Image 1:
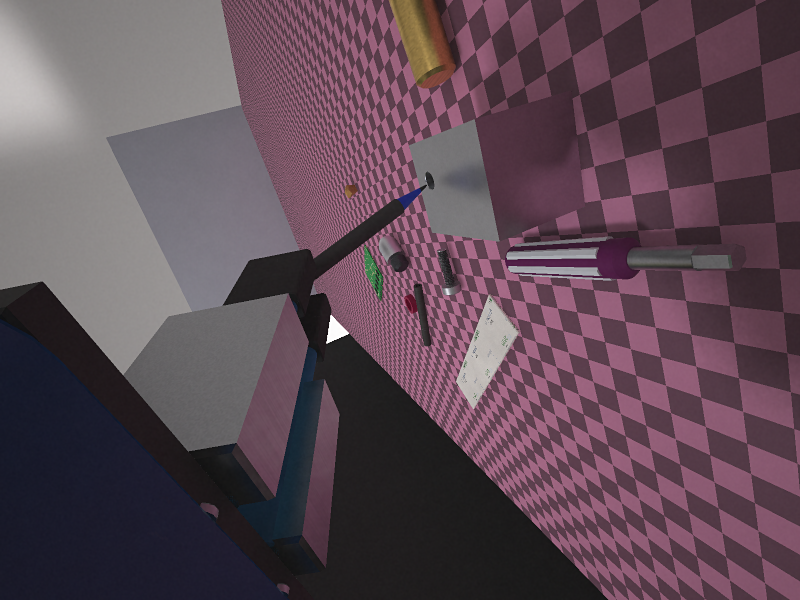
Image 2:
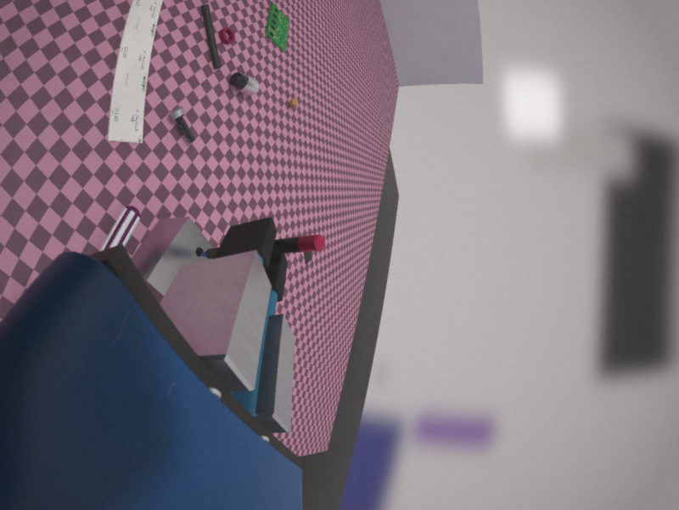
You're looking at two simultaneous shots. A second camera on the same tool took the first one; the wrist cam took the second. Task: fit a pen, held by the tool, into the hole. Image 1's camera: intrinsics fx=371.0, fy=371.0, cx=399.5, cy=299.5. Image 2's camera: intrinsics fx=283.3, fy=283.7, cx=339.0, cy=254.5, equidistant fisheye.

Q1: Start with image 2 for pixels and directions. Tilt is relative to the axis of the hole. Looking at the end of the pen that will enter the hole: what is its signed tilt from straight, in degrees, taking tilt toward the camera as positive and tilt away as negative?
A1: -16°
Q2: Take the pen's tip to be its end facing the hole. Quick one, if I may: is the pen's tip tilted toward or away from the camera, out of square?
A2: Away
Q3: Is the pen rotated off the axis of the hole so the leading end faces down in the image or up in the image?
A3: down
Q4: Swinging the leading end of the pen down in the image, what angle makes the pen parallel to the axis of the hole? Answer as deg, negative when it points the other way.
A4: -4
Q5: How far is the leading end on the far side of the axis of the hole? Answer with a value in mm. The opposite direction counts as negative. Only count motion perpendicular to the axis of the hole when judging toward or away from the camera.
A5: -3.1
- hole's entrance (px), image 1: (429, 181)
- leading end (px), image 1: (426, 185)
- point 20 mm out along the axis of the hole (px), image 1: (392, 193)
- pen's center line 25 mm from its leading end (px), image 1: (386, 215)
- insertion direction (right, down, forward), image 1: [0.89, -0.38, 0.26]
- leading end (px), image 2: (200, 254)
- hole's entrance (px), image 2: (199, 251)
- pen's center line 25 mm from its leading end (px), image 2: (214, 253)
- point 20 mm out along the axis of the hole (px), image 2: (216, 252)
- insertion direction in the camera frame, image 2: [-0.94, -0.03, 0.35]
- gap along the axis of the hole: 3.9 mm
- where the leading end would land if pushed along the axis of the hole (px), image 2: (196, 254)
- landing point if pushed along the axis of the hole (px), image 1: (433, 182)
